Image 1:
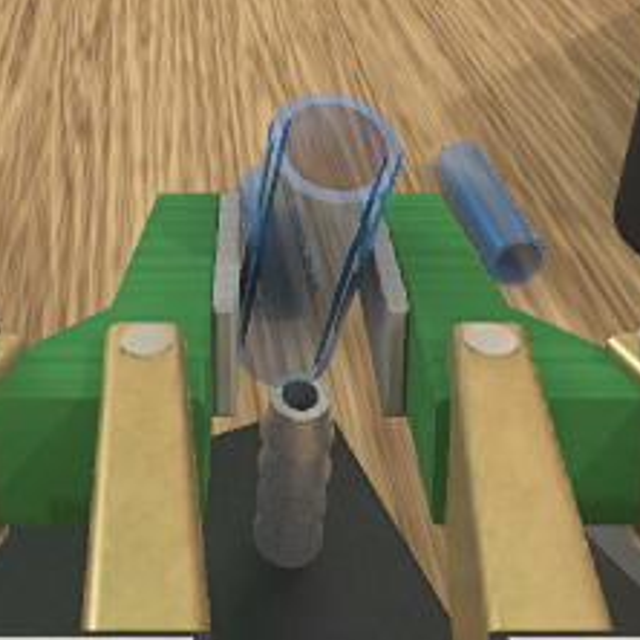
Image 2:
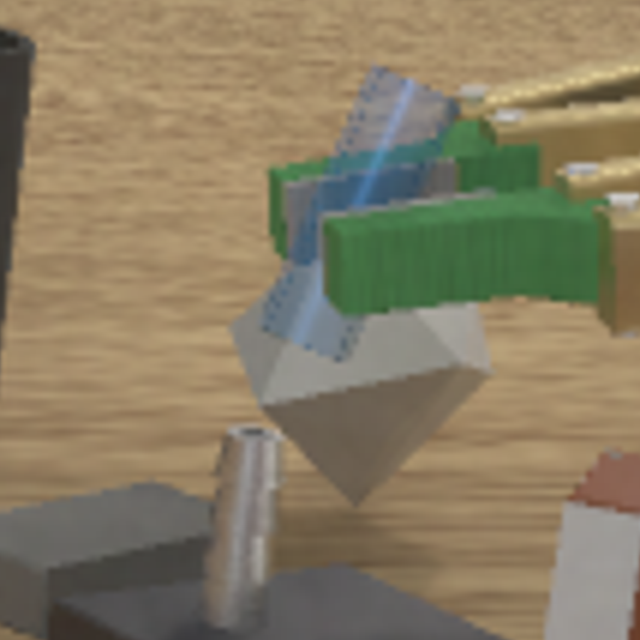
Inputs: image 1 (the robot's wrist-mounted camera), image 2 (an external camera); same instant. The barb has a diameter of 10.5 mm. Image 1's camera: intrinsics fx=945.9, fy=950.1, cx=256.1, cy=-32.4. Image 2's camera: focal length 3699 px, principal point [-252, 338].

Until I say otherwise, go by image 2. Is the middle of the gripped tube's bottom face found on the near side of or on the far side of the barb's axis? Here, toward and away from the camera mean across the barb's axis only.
near side

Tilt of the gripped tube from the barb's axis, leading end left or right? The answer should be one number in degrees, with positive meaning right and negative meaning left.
-16

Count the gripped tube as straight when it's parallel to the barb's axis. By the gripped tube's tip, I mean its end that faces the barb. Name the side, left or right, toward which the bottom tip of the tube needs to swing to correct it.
right

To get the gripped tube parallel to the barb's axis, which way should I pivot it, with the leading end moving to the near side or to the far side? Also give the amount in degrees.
10° to the far side

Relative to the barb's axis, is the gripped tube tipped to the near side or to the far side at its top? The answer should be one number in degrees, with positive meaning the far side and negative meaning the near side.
+10
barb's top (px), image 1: [300, 395]
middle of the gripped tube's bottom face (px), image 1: [282, 336]
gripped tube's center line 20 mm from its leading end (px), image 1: [305, 252]
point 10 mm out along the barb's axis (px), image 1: [305, 339]
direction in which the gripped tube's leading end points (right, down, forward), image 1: [-0.11, 0.74, 0.66]
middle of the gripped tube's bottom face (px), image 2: [302, 344]
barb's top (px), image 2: [255, 433]
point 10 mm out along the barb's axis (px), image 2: [264, 366]
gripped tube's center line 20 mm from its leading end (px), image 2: [359, 214]
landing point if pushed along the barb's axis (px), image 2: [288, 441]
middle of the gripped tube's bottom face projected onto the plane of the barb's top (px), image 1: [276, 418]

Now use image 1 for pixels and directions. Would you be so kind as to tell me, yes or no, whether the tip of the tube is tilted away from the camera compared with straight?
Yes

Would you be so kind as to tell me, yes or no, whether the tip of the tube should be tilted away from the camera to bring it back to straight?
No

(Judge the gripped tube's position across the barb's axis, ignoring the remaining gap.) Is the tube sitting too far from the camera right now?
No

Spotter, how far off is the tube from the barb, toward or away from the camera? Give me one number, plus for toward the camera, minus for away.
+4.3 mm
